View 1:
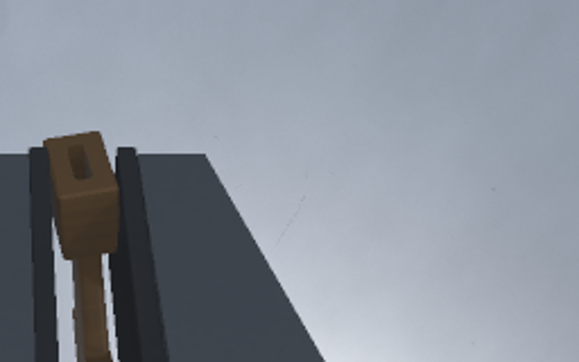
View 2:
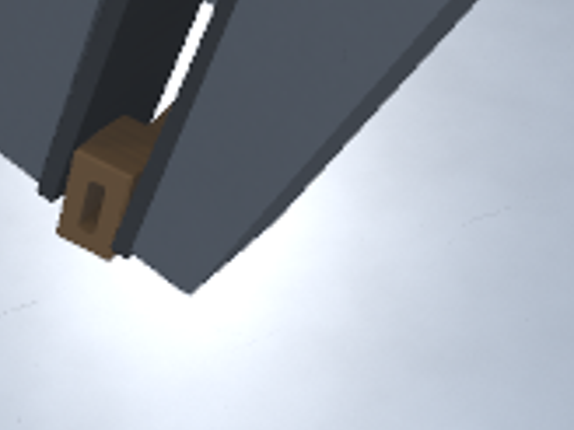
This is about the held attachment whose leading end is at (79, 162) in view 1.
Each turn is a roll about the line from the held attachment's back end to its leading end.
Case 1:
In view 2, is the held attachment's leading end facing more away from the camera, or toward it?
toward

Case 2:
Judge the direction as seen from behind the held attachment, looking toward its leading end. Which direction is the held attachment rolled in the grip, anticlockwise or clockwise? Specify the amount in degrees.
clockwise, 8 deg
